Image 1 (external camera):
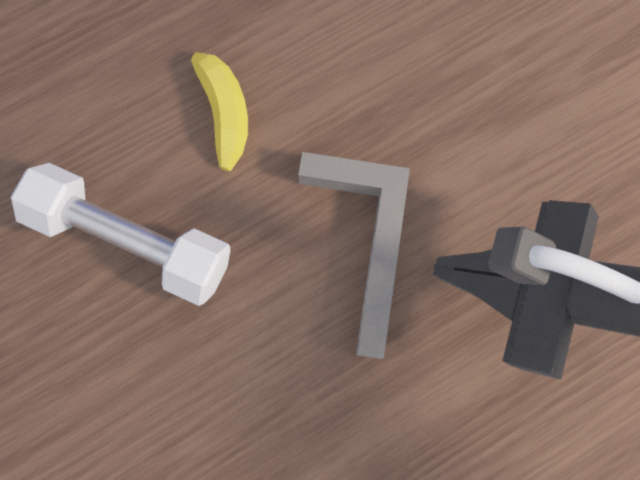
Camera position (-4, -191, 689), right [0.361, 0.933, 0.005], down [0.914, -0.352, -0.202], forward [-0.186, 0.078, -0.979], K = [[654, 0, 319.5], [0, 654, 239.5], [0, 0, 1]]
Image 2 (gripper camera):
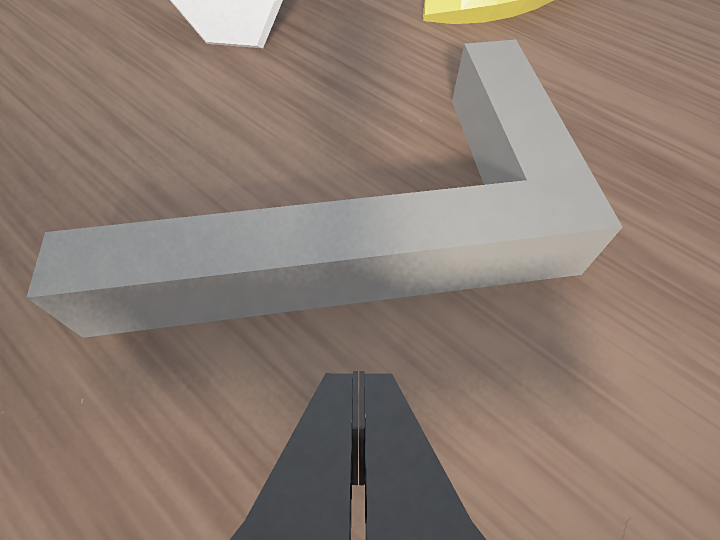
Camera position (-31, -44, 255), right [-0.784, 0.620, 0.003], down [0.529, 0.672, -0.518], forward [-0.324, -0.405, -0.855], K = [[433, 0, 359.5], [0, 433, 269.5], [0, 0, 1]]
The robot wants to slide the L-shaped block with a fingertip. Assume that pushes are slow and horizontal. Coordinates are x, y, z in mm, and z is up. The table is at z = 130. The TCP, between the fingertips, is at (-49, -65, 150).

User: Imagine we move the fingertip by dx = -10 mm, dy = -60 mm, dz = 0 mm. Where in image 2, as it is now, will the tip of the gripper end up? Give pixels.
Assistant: (261, 221)

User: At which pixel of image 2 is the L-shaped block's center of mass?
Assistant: (398, 211)

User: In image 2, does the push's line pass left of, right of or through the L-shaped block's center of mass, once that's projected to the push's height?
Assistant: Left of it

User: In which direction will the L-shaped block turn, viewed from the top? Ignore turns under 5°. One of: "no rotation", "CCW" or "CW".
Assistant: CW

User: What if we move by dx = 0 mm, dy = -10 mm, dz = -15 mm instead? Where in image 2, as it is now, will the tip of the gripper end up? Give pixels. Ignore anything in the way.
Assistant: (336, 383)

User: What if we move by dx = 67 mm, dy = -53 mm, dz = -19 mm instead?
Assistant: (49, 415)

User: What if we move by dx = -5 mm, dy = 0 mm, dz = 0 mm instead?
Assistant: (375, 383)

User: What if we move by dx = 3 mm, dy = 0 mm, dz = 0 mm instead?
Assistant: (346, 405)

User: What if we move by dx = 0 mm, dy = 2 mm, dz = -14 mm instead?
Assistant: (363, 417)
